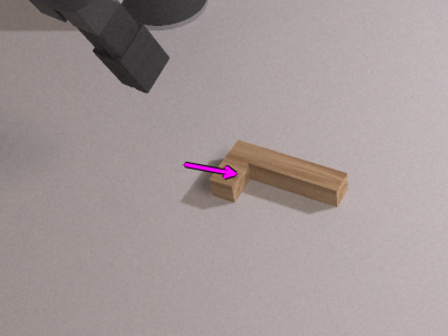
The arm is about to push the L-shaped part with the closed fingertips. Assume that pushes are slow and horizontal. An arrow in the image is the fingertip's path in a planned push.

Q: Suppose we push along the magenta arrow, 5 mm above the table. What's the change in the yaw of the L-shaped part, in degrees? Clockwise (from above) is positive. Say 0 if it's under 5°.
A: 0
